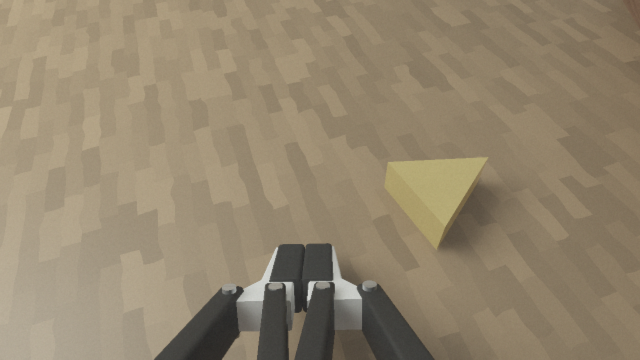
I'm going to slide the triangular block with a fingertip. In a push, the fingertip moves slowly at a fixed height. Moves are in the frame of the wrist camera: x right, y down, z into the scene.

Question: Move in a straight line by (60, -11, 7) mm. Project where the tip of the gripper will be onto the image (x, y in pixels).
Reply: (445, 230)

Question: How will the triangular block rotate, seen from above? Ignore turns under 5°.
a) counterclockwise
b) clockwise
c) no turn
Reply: a

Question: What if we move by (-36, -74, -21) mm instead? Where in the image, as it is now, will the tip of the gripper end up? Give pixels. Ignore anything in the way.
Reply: (205, 69)

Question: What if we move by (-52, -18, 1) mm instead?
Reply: (181, 215)

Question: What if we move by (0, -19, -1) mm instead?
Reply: (305, 213)
